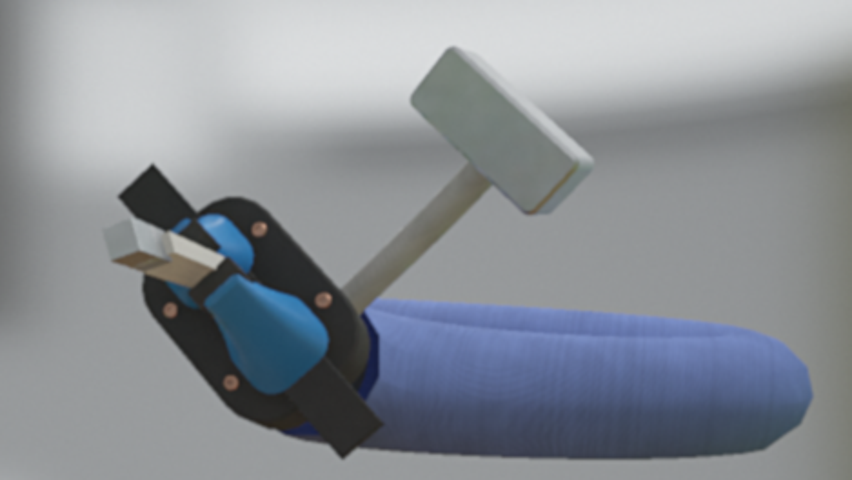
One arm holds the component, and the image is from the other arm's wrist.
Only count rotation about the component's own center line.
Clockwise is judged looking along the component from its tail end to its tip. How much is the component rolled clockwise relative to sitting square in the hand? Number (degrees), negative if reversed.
-26
